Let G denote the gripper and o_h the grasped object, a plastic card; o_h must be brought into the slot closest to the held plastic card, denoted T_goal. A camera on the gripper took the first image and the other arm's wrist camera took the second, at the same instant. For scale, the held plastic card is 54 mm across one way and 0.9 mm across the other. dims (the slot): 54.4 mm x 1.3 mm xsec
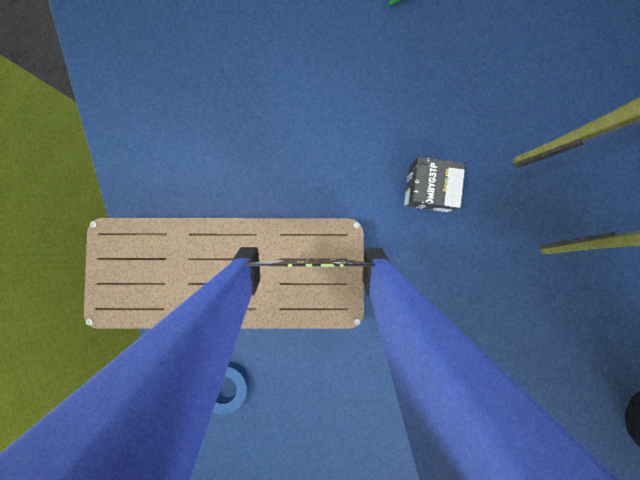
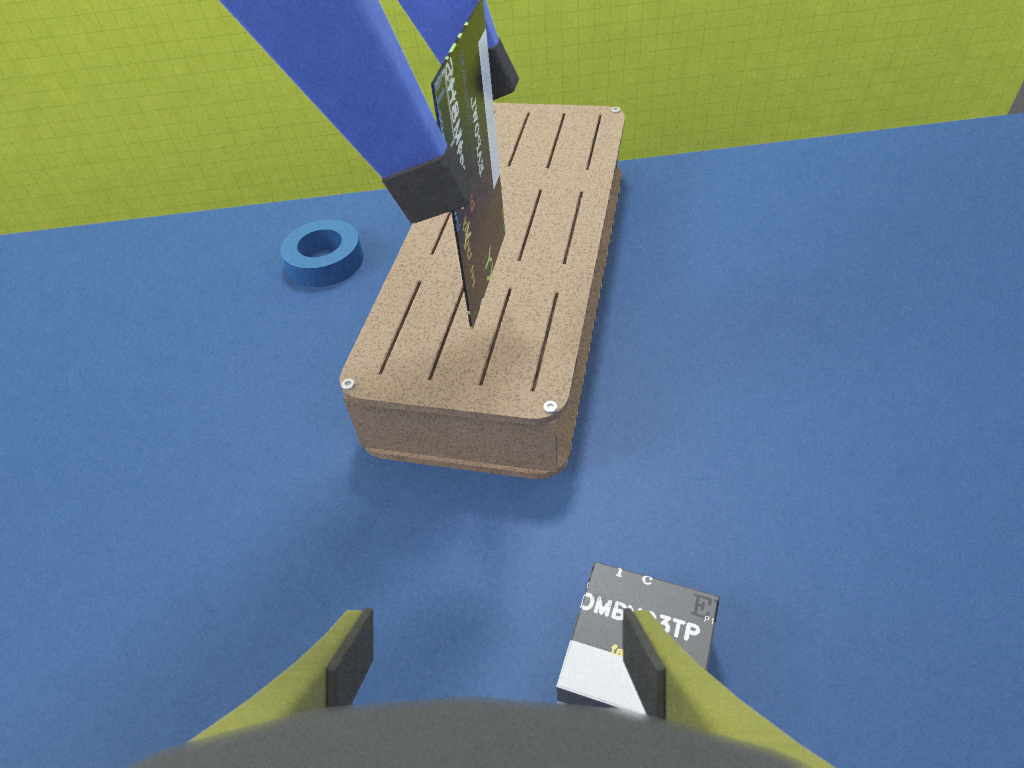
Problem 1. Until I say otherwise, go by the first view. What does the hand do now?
It's lined up and straight, so slide it straight in.
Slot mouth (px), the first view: (313, 259)
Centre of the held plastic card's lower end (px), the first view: (313, 260)
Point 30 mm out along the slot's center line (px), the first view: (313, 260)
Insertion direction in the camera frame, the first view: [-0.01, 0.05, 1.00]
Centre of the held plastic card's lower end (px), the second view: (489, 278)
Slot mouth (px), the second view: (496, 333)
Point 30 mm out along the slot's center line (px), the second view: (489, 274)
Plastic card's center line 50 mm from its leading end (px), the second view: (473, 154)
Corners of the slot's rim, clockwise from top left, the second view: (508, 289), (511, 289), (482, 382), (479, 382)
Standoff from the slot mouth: 27.9 mm
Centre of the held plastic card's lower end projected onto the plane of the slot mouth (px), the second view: (495, 333)
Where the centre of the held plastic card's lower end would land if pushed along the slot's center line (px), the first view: (313, 259)
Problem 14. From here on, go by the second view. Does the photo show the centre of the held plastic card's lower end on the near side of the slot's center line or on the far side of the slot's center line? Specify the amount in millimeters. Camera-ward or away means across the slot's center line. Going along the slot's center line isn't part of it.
Far side, 0.1 mm
